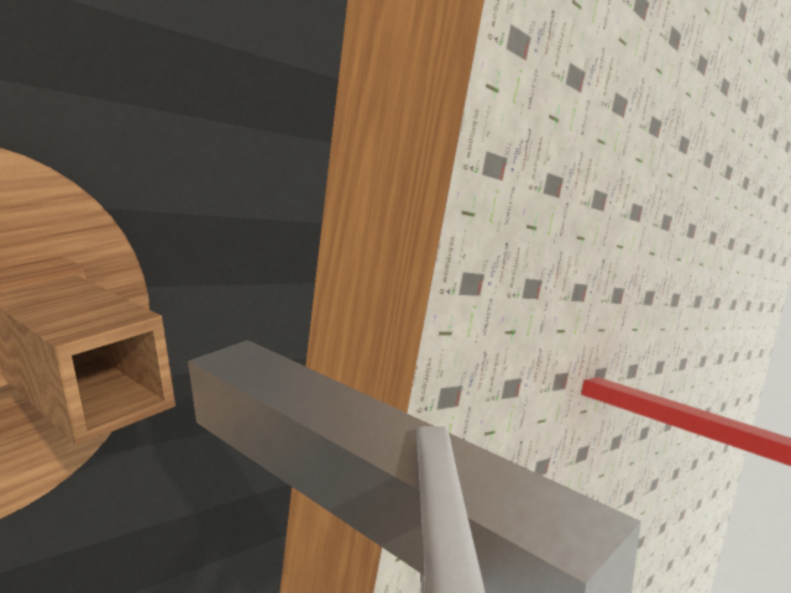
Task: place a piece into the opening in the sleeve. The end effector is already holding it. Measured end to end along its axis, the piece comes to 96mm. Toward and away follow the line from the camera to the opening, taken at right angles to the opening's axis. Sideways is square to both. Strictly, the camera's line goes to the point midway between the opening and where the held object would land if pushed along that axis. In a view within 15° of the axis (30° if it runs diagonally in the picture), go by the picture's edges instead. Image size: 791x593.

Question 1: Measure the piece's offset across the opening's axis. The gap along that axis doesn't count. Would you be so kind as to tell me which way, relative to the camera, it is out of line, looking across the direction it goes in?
Away from the camera
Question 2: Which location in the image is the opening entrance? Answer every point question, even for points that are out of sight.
[120, 379]
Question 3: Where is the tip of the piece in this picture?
[222, 380]
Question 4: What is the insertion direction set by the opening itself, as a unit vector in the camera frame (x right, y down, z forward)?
[-0.72, -0.21, 0.66]
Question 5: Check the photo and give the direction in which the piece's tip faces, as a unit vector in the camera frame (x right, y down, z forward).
[-0.72, -0.22, 0.66]
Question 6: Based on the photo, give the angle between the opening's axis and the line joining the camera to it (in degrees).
31°
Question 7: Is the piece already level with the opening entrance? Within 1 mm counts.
Yes
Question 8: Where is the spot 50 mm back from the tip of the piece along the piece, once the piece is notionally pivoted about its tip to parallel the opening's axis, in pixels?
[371, 462]
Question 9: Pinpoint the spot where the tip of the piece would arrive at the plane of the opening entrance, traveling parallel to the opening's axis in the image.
[222, 380]
